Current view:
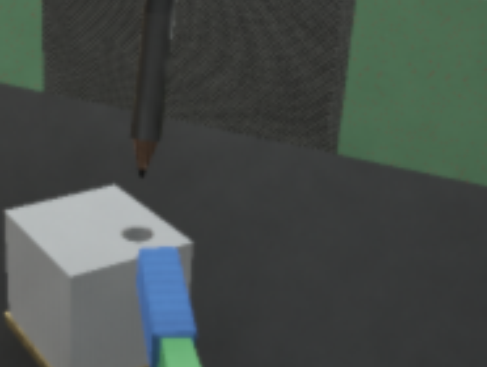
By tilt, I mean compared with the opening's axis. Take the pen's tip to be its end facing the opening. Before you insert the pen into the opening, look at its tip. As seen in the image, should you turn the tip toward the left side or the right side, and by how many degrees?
The right side, 4.5 degrees

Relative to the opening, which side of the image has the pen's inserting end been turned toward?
Left

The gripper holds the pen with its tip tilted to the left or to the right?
The tip is tilted to the left.

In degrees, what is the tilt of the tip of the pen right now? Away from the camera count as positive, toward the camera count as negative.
-15.7°
